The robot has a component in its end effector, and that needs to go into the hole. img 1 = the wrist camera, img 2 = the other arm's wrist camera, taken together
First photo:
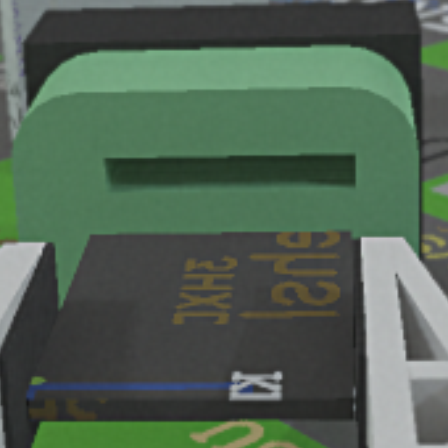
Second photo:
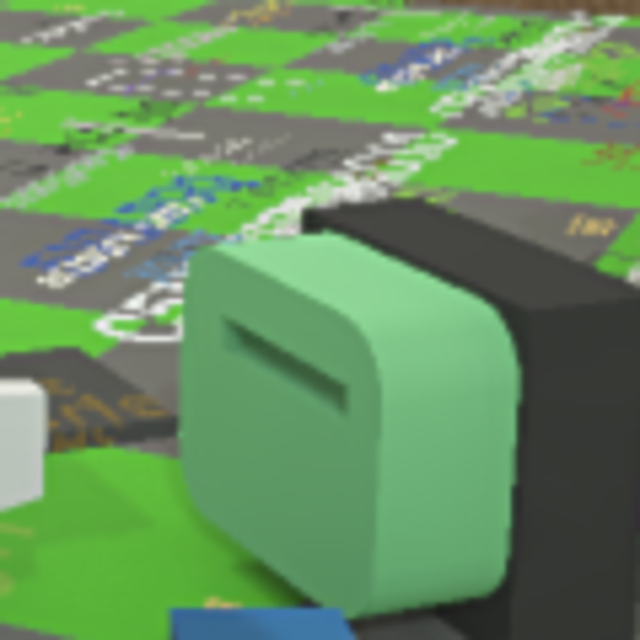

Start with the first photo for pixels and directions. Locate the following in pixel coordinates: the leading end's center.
(220, 242)
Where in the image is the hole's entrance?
(229, 173)
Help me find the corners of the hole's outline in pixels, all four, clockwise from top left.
(104, 158), (355, 153), (356, 189), (106, 193)
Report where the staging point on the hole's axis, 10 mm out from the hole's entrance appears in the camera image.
(223, 208)
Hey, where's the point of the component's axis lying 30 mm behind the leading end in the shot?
(191, 396)
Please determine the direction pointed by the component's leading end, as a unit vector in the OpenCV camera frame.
[0.08, -0.32, 0.94]
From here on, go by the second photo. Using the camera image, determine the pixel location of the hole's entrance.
(281, 365)
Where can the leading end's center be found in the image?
(126, 388)
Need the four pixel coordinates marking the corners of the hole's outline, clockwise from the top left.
(223, 314), (347, 385), (345, 422), (222, 348)
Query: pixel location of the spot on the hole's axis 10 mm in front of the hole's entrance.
(195, 376)
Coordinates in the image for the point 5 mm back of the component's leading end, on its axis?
(80, 394)
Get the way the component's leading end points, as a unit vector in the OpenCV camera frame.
[0.94, -0.08, 0.34]
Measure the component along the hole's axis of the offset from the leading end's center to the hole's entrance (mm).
17.9 mm
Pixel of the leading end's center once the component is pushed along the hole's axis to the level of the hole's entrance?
(282, 368)
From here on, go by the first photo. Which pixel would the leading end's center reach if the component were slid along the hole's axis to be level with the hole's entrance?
(232, 175)
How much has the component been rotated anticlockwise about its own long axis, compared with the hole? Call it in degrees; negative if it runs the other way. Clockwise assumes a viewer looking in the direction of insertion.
0
